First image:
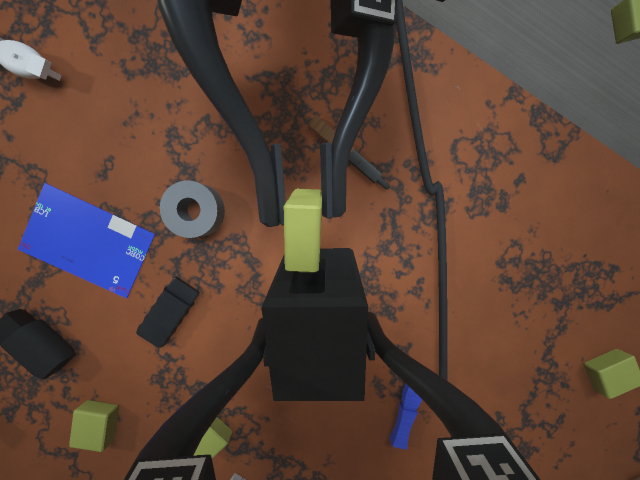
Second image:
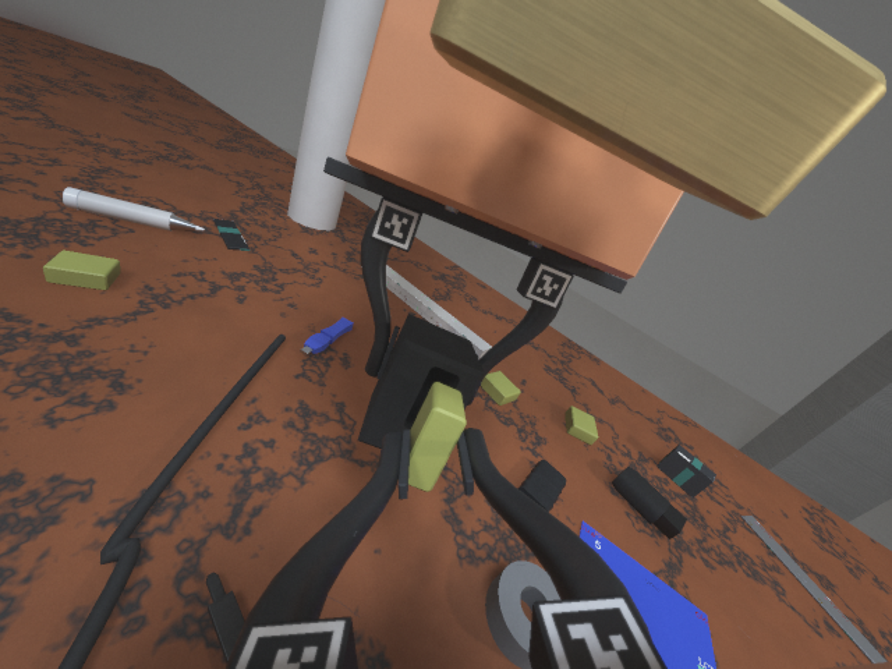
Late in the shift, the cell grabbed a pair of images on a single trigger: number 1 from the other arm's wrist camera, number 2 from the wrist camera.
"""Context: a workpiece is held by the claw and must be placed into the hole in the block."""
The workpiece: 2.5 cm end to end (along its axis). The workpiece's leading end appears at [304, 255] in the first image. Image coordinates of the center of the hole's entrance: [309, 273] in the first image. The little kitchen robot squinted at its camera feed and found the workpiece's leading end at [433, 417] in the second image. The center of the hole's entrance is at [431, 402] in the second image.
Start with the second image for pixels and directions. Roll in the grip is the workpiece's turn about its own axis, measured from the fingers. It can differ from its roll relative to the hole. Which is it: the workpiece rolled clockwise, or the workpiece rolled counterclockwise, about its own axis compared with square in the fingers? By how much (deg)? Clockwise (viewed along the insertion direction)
Clockwise, 26.1°

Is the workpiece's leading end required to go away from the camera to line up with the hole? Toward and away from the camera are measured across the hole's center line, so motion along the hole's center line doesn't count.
No

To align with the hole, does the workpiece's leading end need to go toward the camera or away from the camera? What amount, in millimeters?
Toward, 3.2 mm

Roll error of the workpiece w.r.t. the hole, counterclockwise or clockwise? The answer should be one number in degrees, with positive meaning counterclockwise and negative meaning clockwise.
+0.2

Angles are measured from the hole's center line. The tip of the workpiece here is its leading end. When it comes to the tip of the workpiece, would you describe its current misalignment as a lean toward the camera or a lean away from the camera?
Away

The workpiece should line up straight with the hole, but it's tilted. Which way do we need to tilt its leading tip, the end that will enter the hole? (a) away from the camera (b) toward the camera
b

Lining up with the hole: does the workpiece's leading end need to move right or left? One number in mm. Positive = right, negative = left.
-0.3

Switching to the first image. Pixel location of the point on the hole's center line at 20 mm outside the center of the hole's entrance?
[306, 227]

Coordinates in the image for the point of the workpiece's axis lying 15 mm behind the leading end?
[305, 221]

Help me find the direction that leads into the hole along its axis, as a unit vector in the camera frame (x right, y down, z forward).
[0.03, 0.94, 0.33]

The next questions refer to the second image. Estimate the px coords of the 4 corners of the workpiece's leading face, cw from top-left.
[435, 382], [460, 393], [430, 451], [406, 442]

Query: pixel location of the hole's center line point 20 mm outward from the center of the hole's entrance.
[432, 428]

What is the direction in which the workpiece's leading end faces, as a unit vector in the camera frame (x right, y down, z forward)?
[-0.02, -0.22, 0.98]

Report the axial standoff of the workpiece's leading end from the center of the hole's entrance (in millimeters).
7.2 mm

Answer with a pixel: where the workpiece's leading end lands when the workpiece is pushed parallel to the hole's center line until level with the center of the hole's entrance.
[432, 409]

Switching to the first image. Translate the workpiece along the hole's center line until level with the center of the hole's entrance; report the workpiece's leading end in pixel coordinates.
[305, 270]

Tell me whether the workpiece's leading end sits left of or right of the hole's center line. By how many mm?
Left, 1.5 mm
